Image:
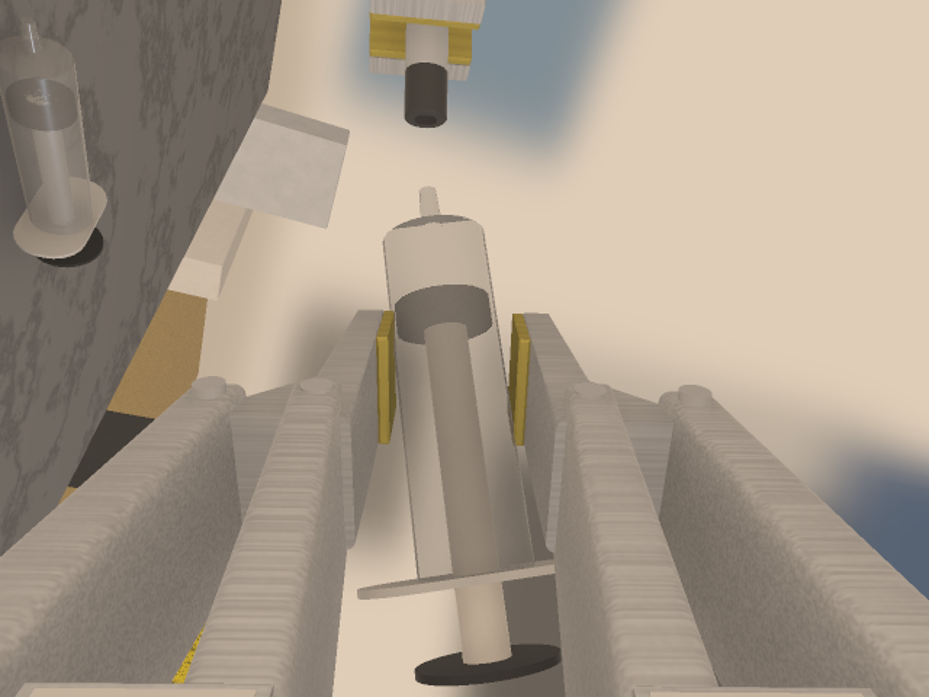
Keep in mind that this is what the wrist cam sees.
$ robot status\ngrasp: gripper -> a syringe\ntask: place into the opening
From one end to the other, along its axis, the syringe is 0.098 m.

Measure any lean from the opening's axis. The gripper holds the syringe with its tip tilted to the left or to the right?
The tip is tilted to the left.
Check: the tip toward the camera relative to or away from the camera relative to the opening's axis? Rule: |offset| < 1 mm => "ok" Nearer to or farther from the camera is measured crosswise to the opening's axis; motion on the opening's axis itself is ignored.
away
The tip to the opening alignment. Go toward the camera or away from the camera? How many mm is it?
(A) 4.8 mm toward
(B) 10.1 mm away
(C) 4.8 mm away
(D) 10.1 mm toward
D
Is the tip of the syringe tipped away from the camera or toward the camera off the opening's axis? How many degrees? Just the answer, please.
away, 13°
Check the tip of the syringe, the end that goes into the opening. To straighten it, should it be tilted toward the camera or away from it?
Toward the camera
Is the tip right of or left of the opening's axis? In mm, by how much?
right, 0.8 mm
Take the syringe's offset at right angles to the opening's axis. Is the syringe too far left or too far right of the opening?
right
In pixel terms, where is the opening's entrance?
(425, 120)
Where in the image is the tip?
(427, 190)
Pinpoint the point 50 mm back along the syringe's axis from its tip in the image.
(455, 408)
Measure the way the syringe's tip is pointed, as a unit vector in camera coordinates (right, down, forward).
[-0.13, -0.95, 0.28]
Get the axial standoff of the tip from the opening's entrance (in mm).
11.9 mm
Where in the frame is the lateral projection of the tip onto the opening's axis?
(424, 175)
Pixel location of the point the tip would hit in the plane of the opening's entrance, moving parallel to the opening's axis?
(428, 138)
